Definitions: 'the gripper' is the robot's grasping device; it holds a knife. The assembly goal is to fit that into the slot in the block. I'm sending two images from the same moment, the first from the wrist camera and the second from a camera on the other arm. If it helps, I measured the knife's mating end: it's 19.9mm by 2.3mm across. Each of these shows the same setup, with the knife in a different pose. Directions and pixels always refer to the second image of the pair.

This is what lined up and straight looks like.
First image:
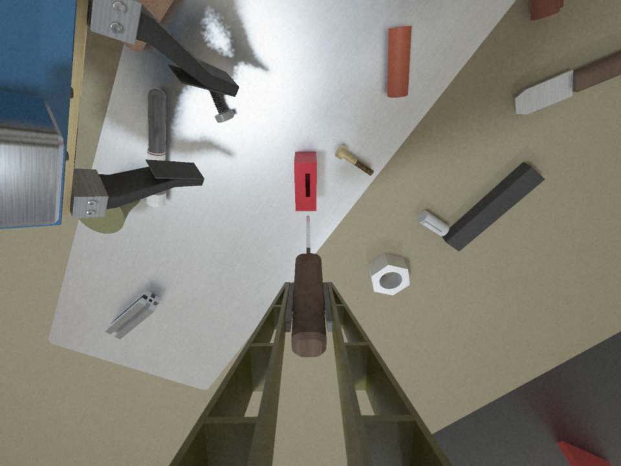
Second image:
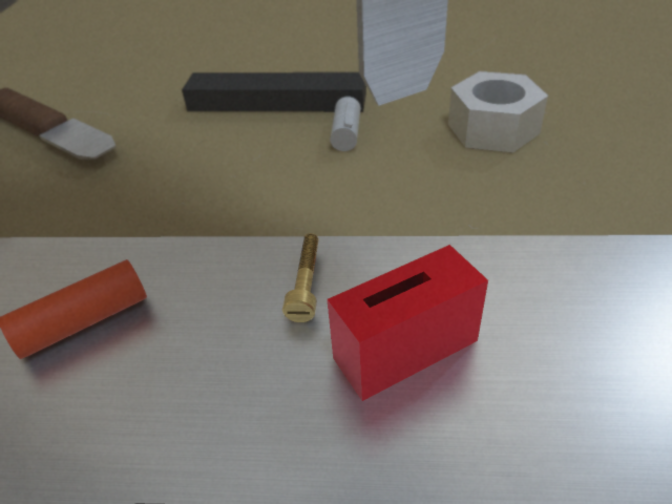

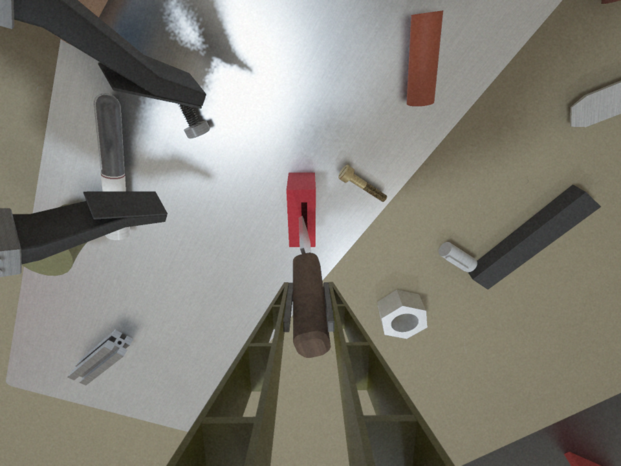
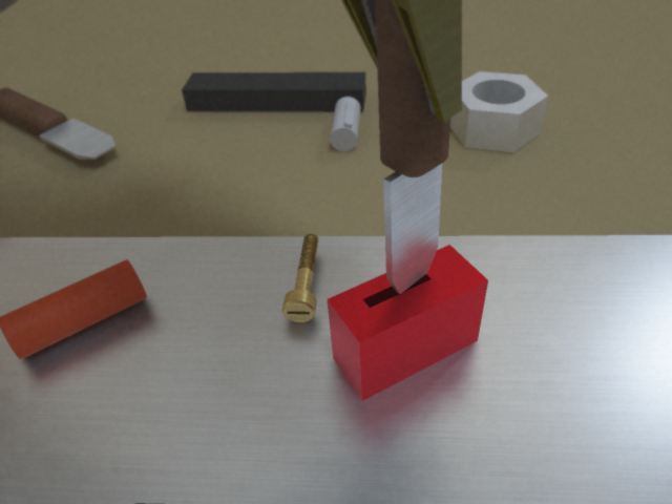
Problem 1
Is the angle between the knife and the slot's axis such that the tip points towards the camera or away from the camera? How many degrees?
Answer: Towards, 2°
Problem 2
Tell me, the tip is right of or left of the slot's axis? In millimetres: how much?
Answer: Right, 4.4 mm
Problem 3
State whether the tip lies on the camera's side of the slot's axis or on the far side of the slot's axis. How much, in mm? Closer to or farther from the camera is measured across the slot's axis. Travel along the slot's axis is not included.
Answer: Far side, 2.8 mm
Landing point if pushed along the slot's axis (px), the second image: [412, 282]
